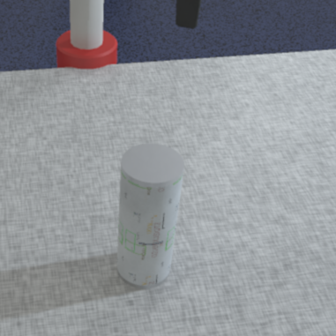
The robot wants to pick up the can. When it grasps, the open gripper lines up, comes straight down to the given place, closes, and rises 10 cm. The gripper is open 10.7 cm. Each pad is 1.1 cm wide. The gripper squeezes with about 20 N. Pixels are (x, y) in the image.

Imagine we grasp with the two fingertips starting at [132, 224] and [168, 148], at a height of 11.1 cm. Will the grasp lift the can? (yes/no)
yes
